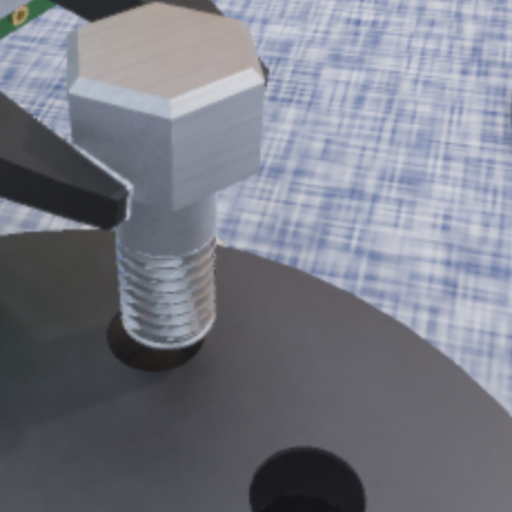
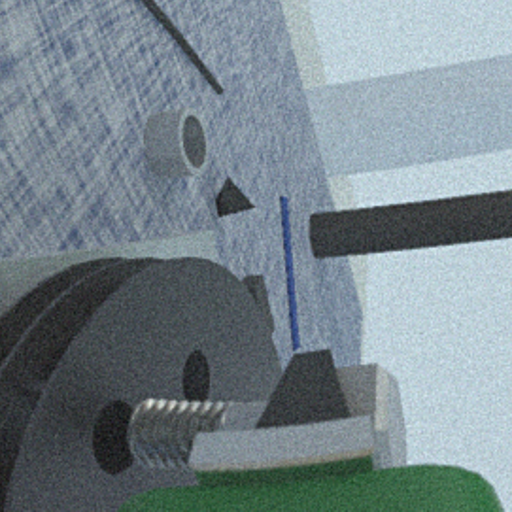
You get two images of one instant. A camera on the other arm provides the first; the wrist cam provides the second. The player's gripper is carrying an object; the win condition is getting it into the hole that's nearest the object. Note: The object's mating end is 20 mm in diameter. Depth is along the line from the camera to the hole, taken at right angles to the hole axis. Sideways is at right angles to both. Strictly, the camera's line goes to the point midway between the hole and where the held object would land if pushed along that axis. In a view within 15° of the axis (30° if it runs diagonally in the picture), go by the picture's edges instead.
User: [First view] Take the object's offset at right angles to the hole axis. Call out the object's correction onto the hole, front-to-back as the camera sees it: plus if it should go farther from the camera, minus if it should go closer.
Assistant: +2.4 mm
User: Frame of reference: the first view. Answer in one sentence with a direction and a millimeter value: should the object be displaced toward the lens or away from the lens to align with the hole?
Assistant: It should be displaced 2.4 mm away from the lens.
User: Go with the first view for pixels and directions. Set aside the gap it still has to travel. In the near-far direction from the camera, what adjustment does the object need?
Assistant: Move it farther from the camera.
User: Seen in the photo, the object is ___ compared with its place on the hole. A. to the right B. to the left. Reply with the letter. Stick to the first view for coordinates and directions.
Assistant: A
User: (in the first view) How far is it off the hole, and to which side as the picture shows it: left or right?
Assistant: 2.7 mm to the right
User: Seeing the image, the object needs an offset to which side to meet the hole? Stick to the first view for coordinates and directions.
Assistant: The left
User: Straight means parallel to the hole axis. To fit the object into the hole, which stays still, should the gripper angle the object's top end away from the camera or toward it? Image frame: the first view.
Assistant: Angle the top end 3 degrees toward the camera.
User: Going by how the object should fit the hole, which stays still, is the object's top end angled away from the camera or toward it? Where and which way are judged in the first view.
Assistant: The top end is angled 3 degrees away from the camera.
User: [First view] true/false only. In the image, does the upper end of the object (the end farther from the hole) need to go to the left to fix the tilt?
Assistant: true
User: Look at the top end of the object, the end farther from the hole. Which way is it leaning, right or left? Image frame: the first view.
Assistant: Right
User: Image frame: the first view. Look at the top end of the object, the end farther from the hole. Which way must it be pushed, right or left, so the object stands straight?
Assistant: Left
